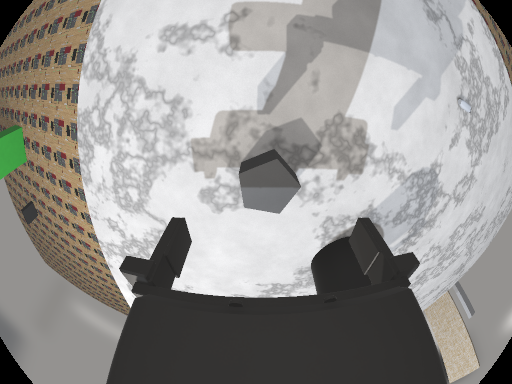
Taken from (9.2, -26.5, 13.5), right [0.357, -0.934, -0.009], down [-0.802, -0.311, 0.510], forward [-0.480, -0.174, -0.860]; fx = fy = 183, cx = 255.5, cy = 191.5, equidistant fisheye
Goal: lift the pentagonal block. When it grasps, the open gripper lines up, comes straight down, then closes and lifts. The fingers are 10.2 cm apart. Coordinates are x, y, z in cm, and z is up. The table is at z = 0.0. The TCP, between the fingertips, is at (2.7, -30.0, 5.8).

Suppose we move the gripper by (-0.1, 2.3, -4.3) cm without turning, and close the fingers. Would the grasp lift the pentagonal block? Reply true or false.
true

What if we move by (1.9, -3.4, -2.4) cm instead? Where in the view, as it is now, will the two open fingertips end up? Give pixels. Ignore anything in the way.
(253, 200) and (382, 200)

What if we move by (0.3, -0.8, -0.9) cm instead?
(205, 221) and (358, 220)
